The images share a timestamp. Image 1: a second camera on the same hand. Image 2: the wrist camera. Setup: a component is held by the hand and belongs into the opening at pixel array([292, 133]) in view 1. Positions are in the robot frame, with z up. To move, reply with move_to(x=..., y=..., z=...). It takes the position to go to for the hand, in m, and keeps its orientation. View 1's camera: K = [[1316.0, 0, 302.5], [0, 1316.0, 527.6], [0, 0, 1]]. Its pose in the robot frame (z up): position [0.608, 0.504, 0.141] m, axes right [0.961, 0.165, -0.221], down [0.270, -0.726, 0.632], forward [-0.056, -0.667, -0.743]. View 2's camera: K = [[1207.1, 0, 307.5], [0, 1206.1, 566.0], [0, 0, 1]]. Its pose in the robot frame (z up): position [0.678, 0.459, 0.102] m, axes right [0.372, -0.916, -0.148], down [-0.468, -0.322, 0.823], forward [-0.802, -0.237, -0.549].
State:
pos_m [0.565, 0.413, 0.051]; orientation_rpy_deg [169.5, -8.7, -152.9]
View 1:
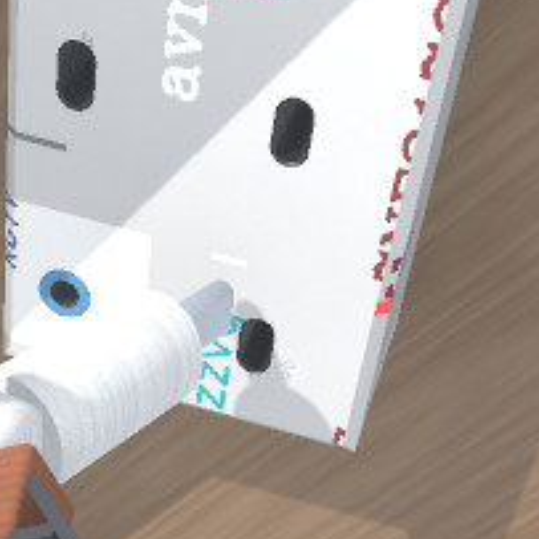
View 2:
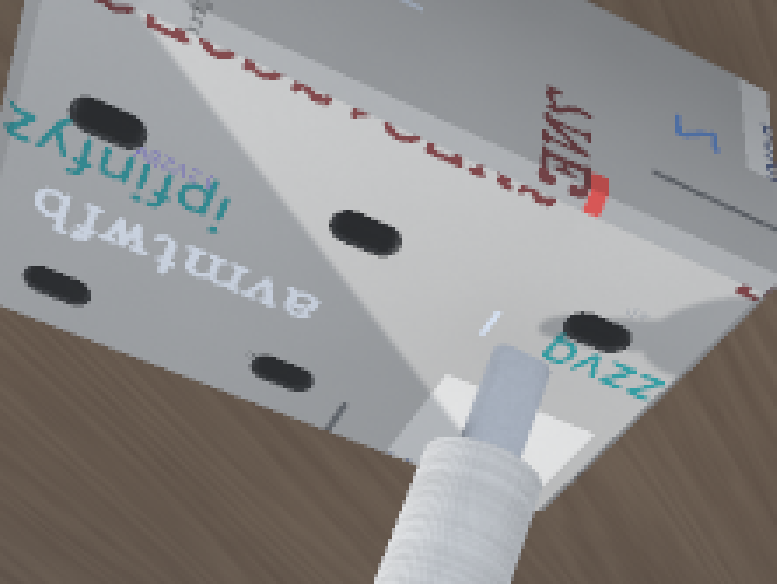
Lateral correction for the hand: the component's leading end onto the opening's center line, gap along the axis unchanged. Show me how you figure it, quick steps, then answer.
Now at [0.565, 0.413, 0.051]
Move by [0.005, 0.024, 0.000]
x: 0.565 + 0.005 = 0.570
y: 0.413 + 0.024 = 0.437
z: 0.051 + 0.000 = 0.051
So: move_to(x=0.570, y=0.437, z=0.051)
